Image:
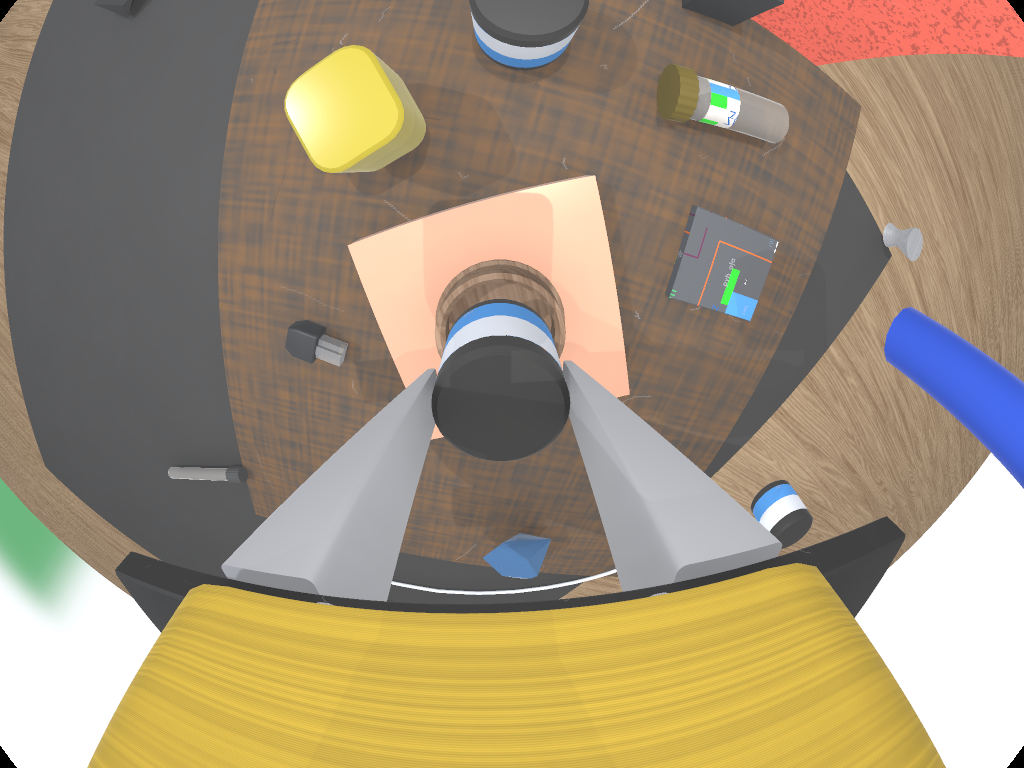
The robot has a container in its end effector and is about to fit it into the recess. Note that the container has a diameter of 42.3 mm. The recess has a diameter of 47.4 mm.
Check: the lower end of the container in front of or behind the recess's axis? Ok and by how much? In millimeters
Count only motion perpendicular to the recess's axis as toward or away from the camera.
0.3 mm in front
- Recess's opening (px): (500, 337)
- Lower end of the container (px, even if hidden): (499, 347)
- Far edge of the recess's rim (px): (500, 385)
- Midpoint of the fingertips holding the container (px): (500, 383)
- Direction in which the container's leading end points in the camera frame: [-0.03, -0.50, 0.86]
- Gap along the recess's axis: 11.0 mm
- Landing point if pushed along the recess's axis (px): (499, 336)
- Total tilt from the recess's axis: 0°
